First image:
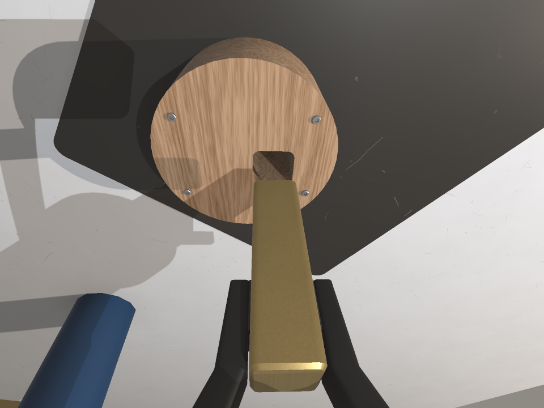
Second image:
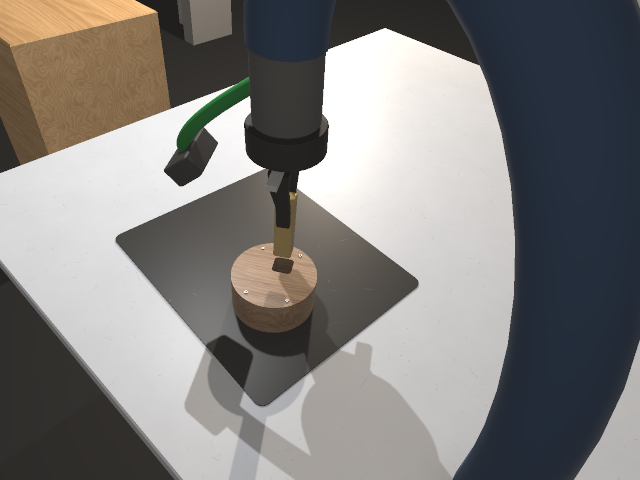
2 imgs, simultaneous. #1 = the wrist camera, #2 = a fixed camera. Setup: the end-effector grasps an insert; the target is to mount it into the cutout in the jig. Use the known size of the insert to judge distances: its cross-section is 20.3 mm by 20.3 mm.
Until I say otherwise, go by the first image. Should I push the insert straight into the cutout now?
Yes. It's lined up and straight, so slide it straight in.
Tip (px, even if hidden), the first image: (274, 195)
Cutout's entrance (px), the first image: (272, 169)
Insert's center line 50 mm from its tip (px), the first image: (280, 283)
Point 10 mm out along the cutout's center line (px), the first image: (273, 179)
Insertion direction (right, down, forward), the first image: [-0.03, -0.65, 0.76]
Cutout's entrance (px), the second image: (282, 265)
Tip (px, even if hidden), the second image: (283, 251)
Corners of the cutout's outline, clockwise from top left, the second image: (275, 256), (294, 260), (290, 274), (270, 270)
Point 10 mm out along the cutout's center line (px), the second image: (283, 259)
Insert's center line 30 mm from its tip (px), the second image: (284, 232)
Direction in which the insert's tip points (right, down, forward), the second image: [-0.08, 0.72, 0.69]
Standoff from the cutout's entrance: 23.7 mm
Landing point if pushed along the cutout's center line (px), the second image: (282, 265)
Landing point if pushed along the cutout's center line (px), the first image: (272, 168)
